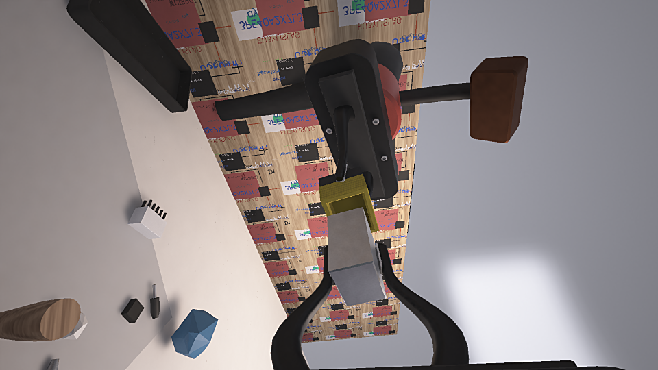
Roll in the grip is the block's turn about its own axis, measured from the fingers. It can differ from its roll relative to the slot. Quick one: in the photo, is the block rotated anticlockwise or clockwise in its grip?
It's rotated anticlockwise in its grip.
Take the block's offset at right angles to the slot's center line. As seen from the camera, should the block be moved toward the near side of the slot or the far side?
far
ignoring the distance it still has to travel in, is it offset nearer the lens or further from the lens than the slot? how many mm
nearer the lens, 2 mm
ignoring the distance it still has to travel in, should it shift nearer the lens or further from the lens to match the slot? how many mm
further from the lens, 2 mm
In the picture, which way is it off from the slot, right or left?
left
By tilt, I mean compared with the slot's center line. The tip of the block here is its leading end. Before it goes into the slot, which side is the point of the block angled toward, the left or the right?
It's angled toward the right.
